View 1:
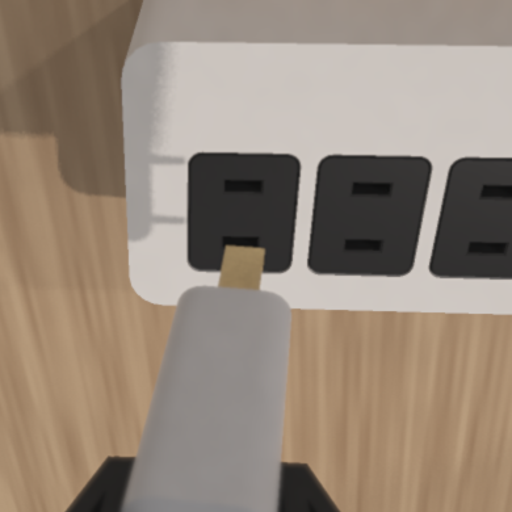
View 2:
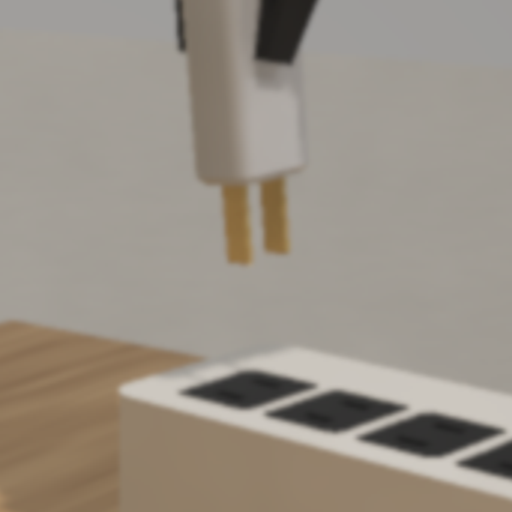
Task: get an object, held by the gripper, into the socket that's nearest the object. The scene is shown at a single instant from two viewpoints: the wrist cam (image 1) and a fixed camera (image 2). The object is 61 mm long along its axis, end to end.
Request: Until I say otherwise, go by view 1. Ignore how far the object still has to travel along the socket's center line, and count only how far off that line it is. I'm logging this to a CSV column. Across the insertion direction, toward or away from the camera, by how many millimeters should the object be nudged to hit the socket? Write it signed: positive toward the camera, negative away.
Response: -3.4
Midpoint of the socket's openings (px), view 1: [241, 215]
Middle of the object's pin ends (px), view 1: [243, 282]
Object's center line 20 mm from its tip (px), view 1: [231, 355]
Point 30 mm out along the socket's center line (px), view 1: [244, 300]
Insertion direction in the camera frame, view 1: [0.05, -0.58, 0.81]
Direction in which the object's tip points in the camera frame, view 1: [0.16, -0.58, 0.80]
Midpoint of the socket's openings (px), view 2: [248, 389]
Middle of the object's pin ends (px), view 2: [259, 258]
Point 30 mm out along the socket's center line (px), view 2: [249, 259]
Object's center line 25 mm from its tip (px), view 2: [251, 146]
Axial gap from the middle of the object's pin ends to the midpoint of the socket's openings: 29.5 mm
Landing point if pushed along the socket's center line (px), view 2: [257, 385]
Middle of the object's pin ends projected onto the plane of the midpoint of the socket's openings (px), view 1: [241, 200]
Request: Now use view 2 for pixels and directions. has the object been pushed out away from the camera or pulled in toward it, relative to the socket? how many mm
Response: pushed out away from the camera, 2.8 mm
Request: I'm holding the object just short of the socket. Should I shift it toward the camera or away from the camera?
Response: I should shift it toward the camera.
